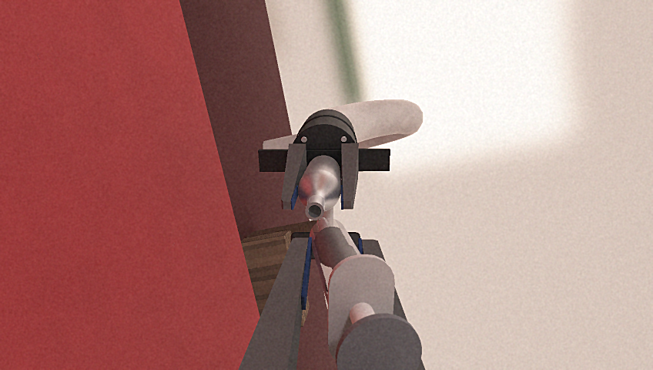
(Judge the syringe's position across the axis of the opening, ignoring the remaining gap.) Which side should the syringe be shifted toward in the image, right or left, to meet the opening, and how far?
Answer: Left, 4.2 mm

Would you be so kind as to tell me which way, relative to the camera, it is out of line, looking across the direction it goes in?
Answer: Toward the camera

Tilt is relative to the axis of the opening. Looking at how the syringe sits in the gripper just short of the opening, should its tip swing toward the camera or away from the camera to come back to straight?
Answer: Its tip should swing 2° toward the camera.

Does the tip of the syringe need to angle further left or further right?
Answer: Further right
